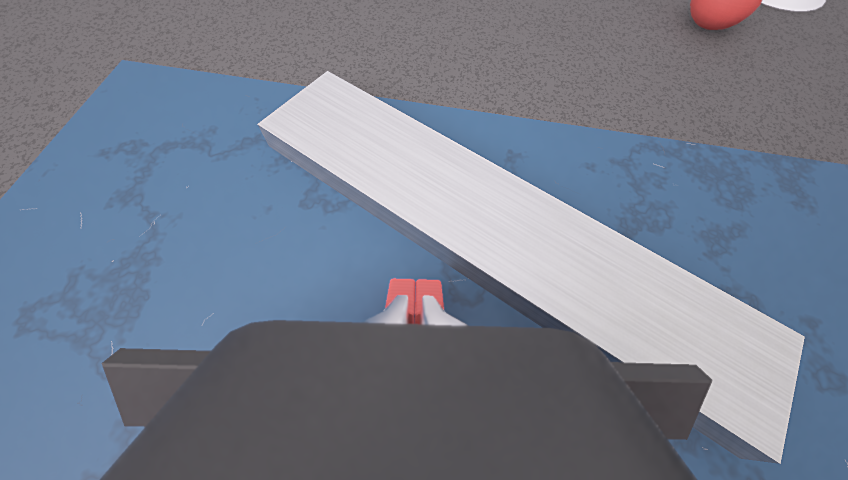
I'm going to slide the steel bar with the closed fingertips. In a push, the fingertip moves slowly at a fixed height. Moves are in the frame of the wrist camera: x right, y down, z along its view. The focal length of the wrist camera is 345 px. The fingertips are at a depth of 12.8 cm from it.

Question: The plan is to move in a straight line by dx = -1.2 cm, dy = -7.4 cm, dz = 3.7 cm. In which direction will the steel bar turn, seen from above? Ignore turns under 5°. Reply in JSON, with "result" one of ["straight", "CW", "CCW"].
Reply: {"result": "CW"}
